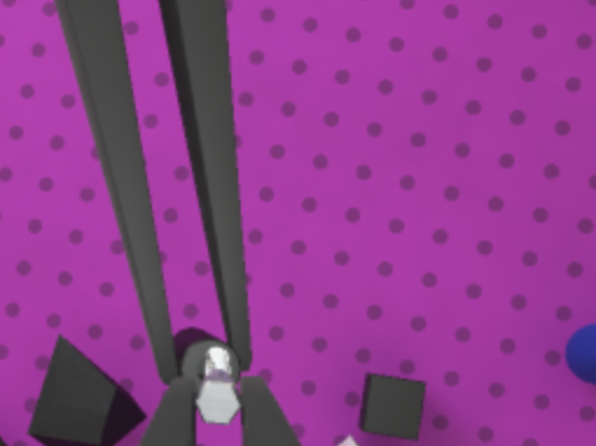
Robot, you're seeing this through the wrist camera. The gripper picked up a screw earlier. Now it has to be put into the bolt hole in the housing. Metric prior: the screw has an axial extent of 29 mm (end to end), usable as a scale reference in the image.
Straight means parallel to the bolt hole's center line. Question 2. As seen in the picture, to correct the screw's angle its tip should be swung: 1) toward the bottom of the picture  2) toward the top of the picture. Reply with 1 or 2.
1
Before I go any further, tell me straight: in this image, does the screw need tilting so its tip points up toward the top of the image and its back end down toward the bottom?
No
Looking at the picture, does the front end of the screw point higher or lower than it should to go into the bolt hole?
higher
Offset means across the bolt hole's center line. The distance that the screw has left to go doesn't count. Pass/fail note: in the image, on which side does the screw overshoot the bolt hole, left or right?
Right
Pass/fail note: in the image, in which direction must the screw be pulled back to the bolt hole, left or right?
Left
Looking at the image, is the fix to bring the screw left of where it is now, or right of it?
The fix is to bring it left.
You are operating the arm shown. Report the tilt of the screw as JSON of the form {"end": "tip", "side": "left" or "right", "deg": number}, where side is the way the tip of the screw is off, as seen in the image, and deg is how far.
{"end": "tip", "side": "right", "deg": 5}
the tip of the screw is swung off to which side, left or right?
right
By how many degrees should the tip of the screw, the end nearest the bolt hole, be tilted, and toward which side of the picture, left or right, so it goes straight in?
5° to the left
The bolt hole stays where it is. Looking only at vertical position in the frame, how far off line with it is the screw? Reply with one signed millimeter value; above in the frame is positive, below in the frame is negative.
+2.1 mm
